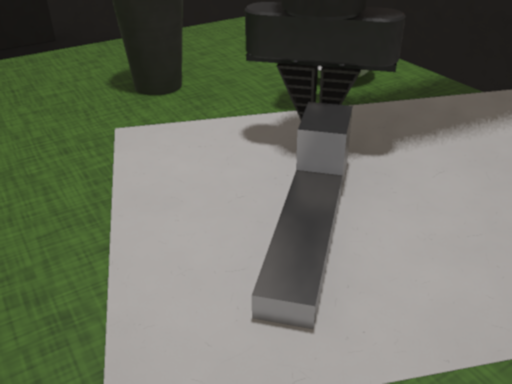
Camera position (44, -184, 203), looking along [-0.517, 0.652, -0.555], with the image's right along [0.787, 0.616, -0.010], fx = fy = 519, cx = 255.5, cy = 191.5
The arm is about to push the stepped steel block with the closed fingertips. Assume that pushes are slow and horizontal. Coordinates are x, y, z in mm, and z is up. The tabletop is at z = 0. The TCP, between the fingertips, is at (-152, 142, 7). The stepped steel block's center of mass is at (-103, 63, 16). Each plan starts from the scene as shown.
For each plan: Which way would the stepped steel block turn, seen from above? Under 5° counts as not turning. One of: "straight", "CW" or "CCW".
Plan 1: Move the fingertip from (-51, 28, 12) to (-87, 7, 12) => CW
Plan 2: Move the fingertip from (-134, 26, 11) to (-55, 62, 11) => CCW
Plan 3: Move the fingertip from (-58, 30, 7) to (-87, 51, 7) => CW
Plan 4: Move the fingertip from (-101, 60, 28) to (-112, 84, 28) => straight
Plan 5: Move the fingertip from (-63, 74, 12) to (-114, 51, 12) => CW
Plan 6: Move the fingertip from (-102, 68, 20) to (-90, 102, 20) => straight
